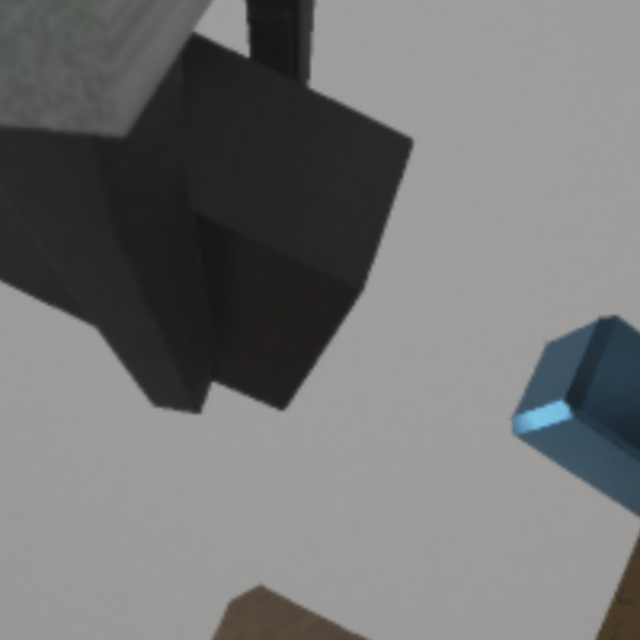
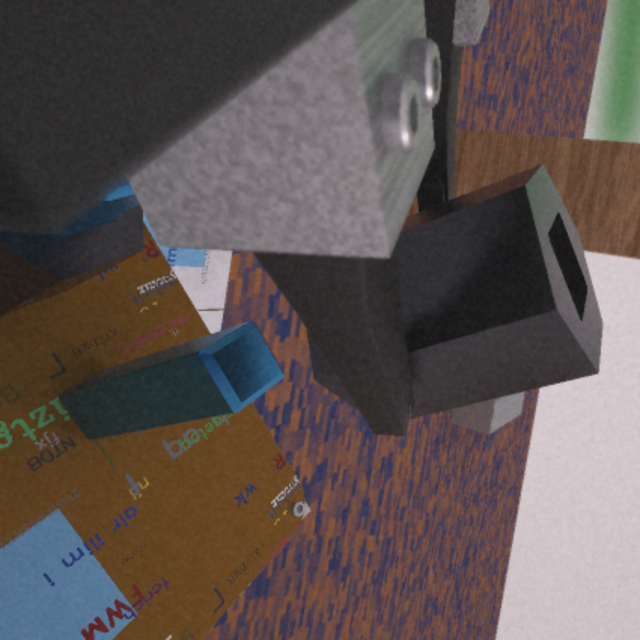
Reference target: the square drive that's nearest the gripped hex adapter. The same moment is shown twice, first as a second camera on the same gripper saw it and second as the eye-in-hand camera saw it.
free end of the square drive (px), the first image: (554, 369)
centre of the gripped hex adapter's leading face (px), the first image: (338, 267)
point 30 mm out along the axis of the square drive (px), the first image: (320, 203)
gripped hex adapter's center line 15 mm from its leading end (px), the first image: (198, 201)
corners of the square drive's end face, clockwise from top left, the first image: (546, 342), (600, 316), (564, 401), (509, 420)
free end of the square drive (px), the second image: (249, 363)
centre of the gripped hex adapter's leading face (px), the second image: (362, 329)
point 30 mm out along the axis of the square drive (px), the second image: (366, 332)
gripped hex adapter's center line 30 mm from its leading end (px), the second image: (530, 276)
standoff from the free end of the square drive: 25 mm
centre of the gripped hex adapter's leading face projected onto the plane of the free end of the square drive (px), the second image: (268, 355)
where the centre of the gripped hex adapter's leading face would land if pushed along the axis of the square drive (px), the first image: (536, 404)

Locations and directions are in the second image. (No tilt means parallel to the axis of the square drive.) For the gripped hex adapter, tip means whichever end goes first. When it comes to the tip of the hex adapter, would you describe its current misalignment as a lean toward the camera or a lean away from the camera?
Toward

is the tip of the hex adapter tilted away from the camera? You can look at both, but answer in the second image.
no

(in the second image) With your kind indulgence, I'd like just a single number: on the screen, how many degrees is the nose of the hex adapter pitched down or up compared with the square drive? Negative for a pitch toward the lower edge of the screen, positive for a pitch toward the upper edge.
-2°

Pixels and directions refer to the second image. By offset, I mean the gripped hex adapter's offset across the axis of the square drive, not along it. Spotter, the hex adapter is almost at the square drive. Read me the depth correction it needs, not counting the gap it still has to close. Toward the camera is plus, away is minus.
+4 mm

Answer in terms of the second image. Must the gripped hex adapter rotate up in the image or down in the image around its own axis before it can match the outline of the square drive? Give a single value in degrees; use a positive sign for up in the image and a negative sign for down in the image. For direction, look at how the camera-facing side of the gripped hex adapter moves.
1

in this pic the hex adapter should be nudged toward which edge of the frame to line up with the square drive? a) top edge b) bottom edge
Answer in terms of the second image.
b

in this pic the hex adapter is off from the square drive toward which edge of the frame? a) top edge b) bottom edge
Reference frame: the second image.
a

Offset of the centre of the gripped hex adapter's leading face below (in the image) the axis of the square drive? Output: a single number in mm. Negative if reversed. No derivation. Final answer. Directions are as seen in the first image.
4

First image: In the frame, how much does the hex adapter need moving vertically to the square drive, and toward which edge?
4 mm, toward the top edge

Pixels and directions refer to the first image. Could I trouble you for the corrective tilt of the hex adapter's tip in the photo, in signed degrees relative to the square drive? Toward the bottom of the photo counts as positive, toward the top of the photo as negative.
+10°

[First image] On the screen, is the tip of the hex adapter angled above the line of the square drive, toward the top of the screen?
Yes
